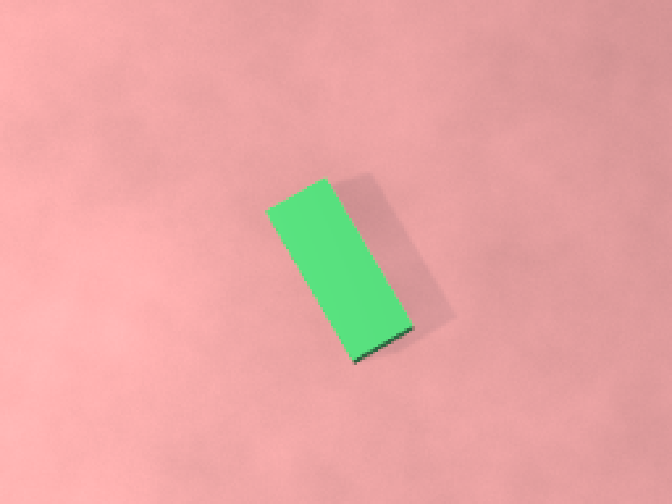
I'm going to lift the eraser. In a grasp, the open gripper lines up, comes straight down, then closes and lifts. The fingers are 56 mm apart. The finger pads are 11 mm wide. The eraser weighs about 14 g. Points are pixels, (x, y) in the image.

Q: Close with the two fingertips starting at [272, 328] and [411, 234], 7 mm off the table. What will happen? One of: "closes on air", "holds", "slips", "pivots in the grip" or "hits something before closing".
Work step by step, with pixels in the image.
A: Way in: clear.
The fingers overlap it by 5 mm from their tips.
Width at the pads: 23 mm
Once gripped, the pads press on it head-on.
Weight: about 14 g
Center of mass: [340, 271], 3 mm horizontally from the middle of where it's gripped
The pads can hold that.
Answer: holds
